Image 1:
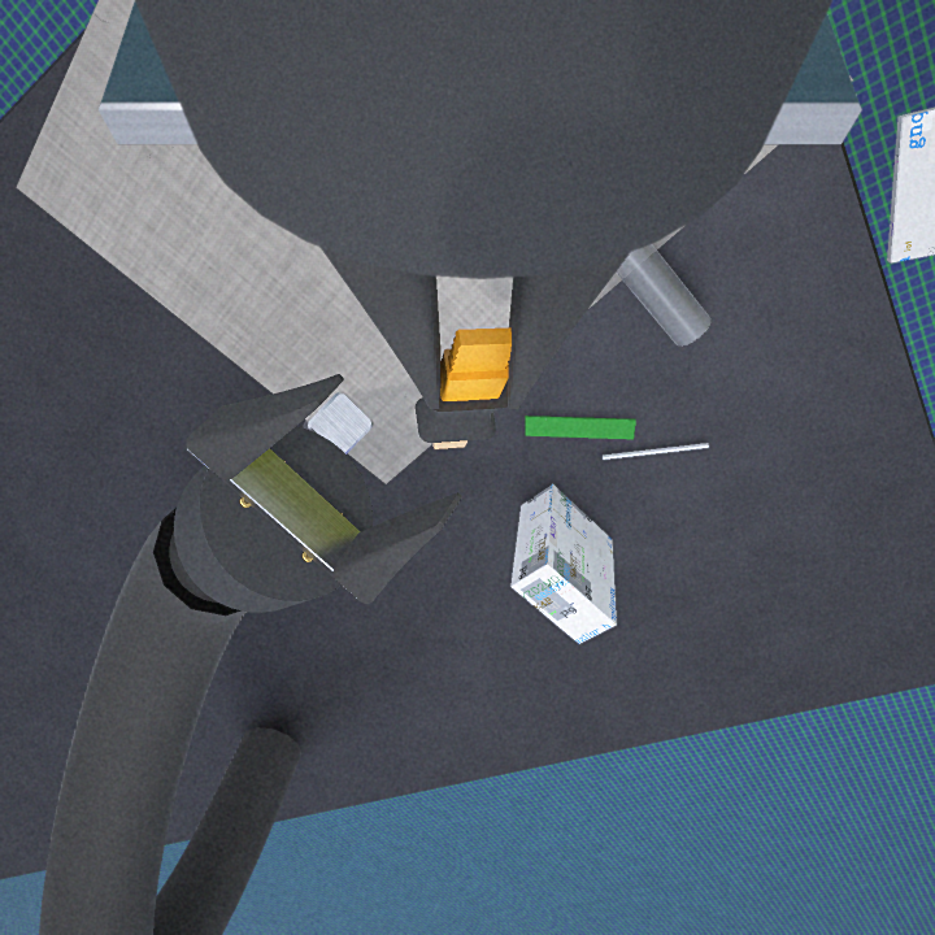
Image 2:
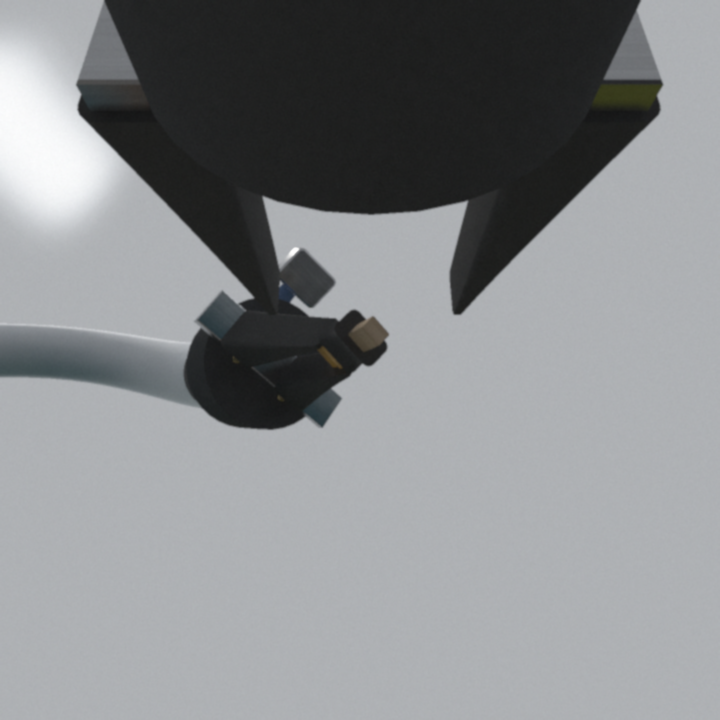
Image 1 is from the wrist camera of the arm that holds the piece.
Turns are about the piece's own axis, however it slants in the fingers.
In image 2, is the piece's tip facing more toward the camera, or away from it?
Toward
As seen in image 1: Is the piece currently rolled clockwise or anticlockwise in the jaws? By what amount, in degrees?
9° anticlockwise
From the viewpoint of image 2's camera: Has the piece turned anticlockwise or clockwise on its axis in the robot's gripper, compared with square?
Clockwise
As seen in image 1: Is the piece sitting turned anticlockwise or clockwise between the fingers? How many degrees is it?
9° anticlockwise
